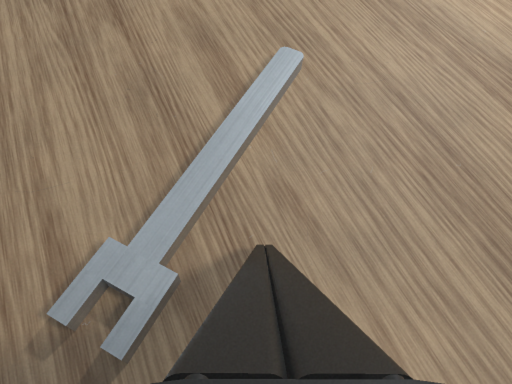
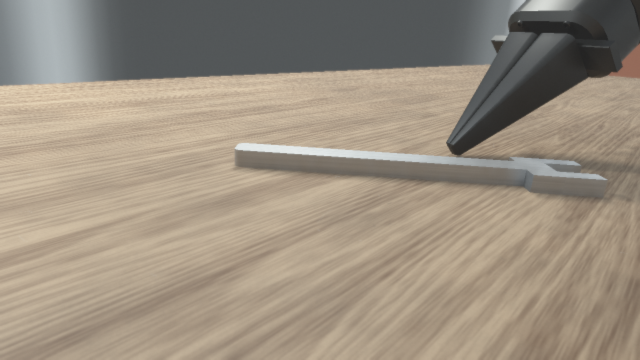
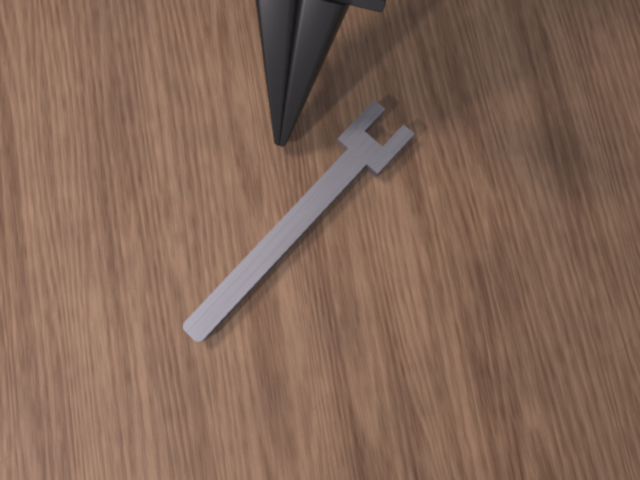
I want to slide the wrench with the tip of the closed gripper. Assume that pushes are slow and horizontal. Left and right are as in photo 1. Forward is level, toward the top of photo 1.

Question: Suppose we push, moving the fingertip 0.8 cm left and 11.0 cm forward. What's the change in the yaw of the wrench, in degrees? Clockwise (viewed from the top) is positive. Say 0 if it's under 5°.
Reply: -12

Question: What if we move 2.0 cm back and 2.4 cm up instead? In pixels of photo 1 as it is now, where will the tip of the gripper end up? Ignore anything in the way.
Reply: (268, 280)

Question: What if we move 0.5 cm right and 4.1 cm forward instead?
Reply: (273, 174)

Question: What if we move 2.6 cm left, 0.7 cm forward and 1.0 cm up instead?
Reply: (201, 226)
